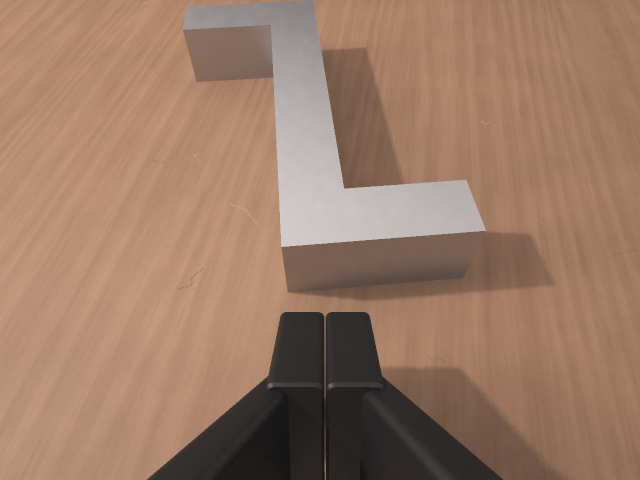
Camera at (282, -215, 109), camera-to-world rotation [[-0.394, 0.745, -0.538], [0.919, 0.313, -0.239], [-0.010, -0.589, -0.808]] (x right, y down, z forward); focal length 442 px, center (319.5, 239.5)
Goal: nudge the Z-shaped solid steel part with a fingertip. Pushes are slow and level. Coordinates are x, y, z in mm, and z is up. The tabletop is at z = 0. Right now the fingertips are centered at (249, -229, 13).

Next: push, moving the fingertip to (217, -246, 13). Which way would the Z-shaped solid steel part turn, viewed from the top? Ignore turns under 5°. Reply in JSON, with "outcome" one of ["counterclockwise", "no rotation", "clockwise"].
{"outcome": "no rotation"}

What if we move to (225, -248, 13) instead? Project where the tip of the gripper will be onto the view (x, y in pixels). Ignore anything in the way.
(294, 253)
